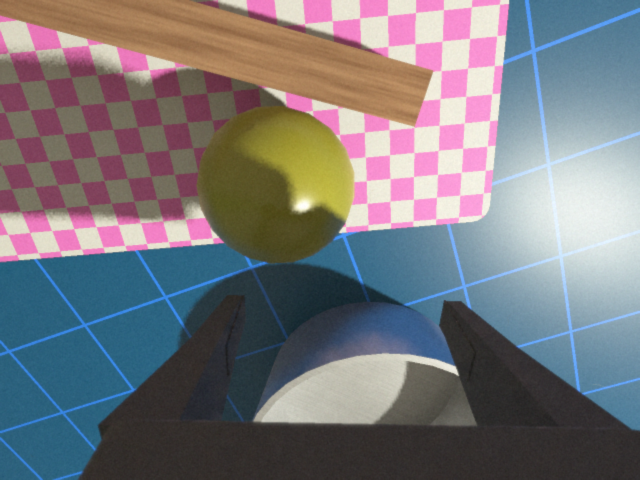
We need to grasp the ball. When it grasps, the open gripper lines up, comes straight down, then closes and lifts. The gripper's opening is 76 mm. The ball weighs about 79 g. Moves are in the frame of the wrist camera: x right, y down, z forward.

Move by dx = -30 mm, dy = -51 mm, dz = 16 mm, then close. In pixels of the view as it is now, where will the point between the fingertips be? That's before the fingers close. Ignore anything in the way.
(272, 184)

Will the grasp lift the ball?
Yes.
